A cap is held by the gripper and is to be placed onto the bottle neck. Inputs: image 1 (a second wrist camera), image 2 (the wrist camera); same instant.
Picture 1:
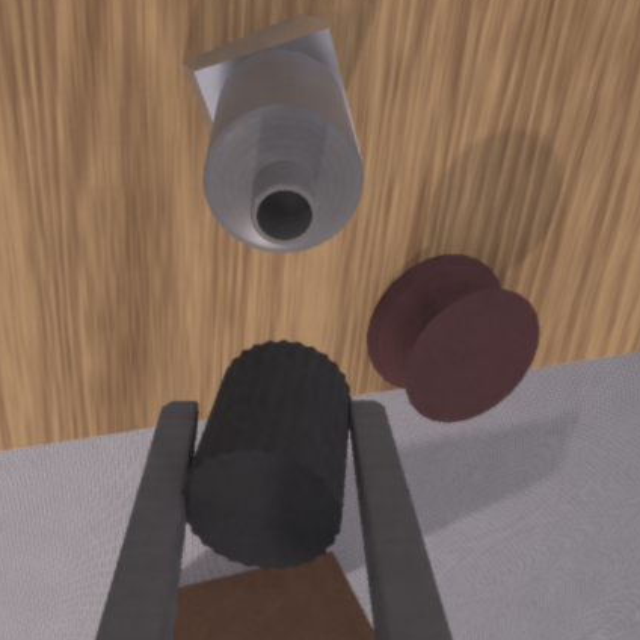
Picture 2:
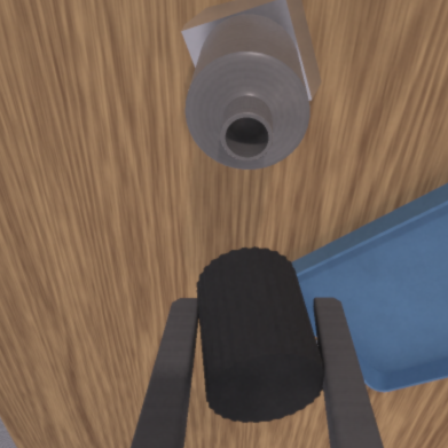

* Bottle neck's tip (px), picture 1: (284, 215)
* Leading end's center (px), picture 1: (286, 395)
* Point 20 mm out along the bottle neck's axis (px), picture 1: (285, 248)
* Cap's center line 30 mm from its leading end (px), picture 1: (262, 504)
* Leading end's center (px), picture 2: (246, 283)
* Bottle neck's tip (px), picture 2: (247, 137)
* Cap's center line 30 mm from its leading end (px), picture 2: (265, 382)
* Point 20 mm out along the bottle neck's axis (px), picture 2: (246, 161)
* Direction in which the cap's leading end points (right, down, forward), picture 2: [-0.16, -0.64, 0.75]
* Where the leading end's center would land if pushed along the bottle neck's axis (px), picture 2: (249, 143)
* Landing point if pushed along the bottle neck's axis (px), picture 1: (281, 208)
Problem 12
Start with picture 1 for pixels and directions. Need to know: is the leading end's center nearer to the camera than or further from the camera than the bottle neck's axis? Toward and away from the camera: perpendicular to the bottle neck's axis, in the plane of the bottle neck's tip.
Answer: Nearer
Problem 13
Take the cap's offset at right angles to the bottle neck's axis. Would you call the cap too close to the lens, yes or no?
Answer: Yes
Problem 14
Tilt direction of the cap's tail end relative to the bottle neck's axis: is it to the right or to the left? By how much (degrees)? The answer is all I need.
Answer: Left, 8.4°
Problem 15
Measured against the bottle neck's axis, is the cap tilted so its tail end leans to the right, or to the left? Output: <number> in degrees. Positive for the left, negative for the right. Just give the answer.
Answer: 8.4
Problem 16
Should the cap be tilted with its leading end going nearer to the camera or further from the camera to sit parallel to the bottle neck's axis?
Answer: Nearer
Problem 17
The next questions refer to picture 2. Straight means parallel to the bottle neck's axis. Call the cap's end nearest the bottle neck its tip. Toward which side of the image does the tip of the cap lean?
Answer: Left
